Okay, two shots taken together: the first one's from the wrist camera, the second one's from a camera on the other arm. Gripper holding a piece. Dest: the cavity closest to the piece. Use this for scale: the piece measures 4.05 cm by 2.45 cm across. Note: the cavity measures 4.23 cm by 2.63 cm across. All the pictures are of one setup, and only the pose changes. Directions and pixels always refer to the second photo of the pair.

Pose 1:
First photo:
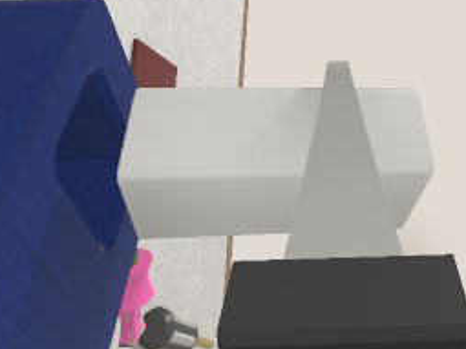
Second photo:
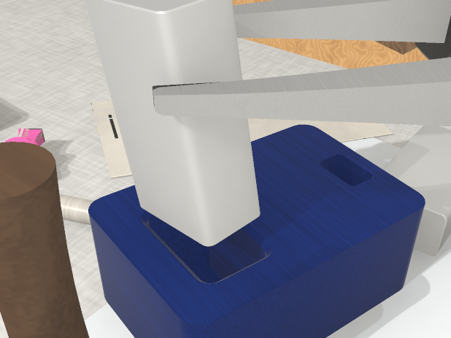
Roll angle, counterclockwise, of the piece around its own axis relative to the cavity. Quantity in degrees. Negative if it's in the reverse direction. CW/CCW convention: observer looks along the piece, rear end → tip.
6.2
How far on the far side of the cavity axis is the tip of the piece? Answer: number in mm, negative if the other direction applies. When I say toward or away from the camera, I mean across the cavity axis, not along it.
2.8
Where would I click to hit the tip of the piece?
[199, 210]
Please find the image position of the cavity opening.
[205, 232]
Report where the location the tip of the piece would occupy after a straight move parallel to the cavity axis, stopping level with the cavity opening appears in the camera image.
[199, 227]

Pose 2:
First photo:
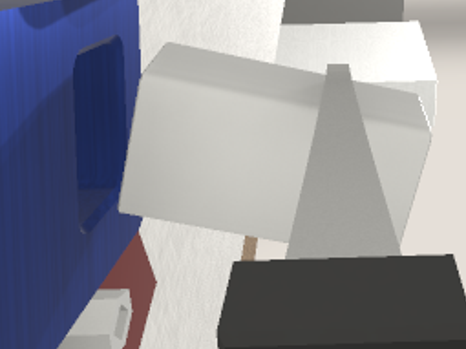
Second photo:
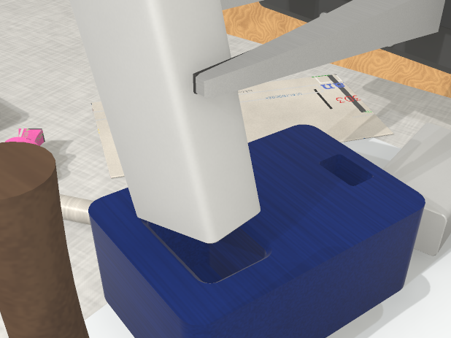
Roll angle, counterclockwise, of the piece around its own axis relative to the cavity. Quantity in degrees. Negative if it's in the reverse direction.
10.6
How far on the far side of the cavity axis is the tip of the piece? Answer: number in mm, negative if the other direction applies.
-1.3
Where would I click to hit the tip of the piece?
[197, 213]
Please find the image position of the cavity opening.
[205, 232]
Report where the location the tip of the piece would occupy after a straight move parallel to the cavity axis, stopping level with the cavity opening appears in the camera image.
[198, 235]

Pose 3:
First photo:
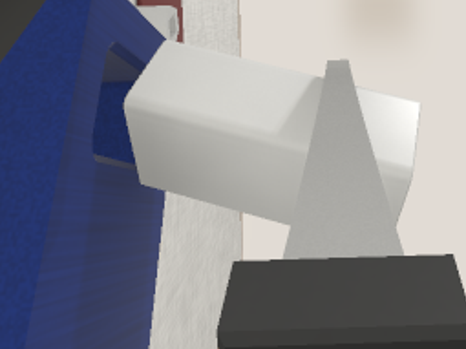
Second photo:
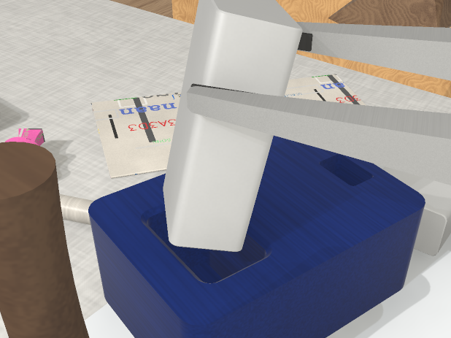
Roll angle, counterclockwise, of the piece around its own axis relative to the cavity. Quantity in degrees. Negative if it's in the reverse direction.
-27.7
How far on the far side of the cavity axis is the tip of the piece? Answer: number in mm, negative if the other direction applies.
2.4
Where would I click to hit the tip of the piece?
[200, 217]
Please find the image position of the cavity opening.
[205, 232]
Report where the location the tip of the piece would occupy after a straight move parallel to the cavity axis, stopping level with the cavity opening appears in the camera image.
[200, 228]

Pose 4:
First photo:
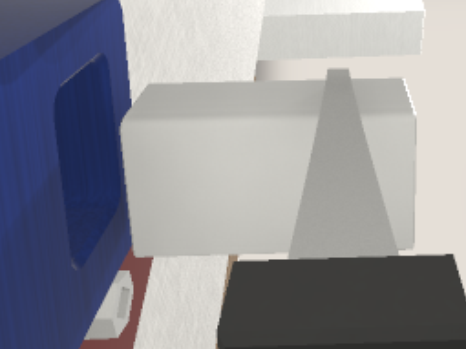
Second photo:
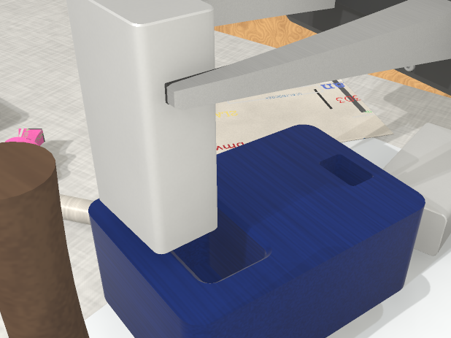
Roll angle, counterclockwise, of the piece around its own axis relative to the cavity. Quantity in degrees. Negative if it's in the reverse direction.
2.6
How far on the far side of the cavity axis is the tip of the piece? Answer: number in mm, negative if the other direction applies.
3.6
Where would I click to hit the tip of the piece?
[157, 212]
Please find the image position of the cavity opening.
[205, 232]
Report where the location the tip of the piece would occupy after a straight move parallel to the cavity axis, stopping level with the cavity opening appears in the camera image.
[159, 229]

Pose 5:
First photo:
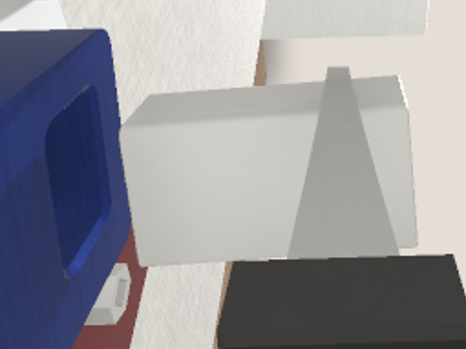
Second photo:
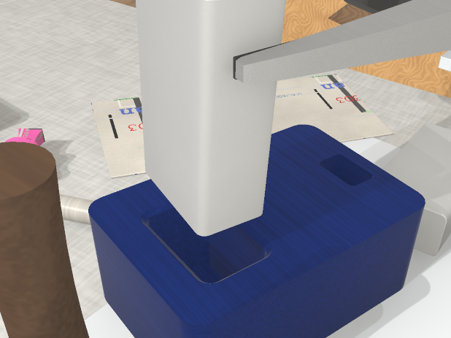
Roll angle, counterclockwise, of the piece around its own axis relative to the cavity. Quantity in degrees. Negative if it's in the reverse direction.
-3.7
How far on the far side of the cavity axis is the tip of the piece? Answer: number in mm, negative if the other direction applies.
0.5
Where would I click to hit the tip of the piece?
[202, 191]
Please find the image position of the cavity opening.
[205, 232]
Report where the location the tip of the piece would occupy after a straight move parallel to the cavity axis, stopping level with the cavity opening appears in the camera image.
[203, 231]
